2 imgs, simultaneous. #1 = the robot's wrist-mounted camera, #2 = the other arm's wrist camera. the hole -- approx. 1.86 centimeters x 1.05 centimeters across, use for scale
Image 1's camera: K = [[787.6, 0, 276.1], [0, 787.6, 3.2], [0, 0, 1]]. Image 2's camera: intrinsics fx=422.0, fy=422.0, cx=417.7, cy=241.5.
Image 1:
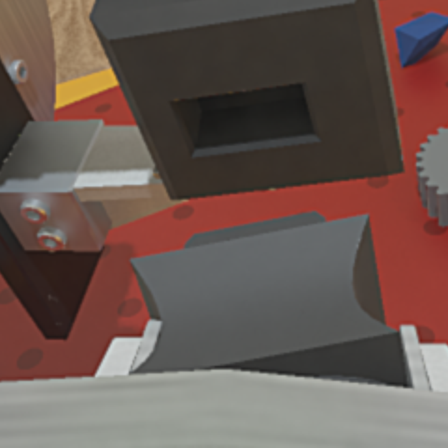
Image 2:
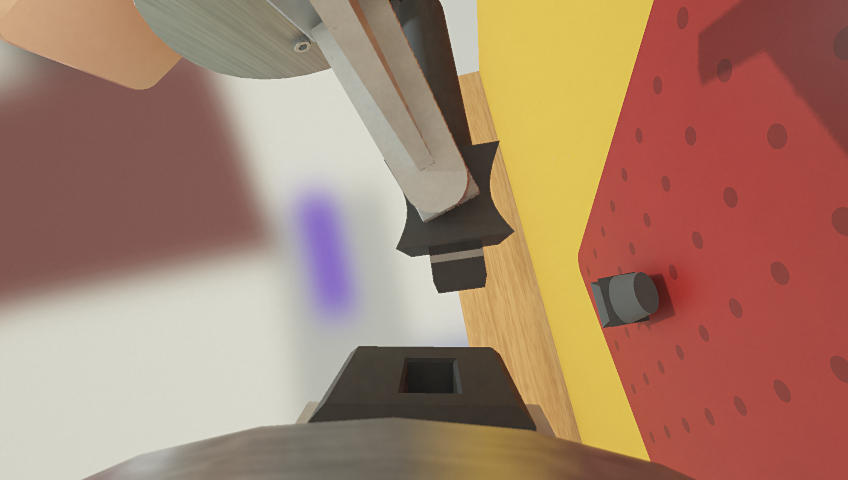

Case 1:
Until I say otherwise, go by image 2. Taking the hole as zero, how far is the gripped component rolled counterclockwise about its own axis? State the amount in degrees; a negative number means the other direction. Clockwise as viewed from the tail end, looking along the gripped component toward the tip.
-2
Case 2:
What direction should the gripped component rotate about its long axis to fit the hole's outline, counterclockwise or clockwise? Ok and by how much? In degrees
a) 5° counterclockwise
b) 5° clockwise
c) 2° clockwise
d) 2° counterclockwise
d
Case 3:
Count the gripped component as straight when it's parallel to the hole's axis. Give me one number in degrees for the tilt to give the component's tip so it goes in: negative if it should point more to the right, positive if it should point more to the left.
+8°
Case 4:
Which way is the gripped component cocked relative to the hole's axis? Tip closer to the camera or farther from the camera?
Closer
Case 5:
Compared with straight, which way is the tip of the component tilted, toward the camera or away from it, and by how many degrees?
Toward the camera, 8°
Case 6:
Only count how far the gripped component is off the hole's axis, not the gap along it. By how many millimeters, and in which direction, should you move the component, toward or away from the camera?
1.8 mm toward the camera
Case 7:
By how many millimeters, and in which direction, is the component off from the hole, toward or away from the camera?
1.8 mm away from the camera
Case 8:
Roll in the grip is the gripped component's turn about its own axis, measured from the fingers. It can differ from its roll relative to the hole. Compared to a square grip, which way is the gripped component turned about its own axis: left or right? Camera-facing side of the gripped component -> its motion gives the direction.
Right
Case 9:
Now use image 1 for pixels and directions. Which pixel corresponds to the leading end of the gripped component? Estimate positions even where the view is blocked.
(260, 247)
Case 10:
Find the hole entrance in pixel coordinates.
(246, 121)
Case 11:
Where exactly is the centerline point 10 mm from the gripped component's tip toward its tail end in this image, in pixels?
(265, 307)
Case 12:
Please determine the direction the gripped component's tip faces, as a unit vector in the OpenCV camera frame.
[-0.08, -0.45, 0.89]
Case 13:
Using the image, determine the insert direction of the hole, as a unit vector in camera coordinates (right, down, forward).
[0.03, -0.59, 0.80]
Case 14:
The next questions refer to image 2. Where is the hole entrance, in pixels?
(430, 373)
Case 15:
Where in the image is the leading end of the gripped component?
(461, 289)
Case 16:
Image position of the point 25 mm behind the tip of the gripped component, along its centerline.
(443, 173)
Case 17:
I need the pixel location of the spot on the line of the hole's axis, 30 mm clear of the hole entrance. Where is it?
(430, 229)
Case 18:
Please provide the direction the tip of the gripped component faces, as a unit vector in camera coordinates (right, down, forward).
[0.14, 0.99, -0.10]
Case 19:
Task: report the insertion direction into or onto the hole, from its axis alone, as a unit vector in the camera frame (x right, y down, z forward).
[0.00, 1.00, 0.05]
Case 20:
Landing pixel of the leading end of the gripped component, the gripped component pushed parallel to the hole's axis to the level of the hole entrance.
(460, 371)
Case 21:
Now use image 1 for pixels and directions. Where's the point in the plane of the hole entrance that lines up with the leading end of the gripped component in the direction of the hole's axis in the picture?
(266, 150)
